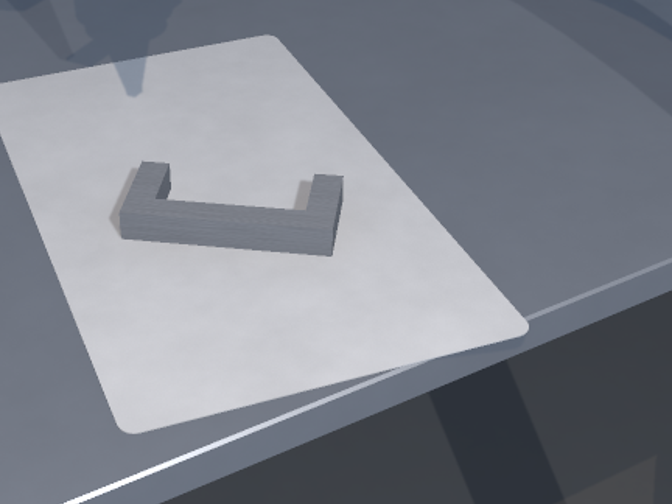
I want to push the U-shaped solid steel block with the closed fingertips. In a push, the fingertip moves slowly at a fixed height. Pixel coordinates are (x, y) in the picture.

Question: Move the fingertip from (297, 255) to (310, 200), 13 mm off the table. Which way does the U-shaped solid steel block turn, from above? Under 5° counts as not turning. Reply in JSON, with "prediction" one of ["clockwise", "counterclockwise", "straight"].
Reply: {"prediction": "counterclockwise"}
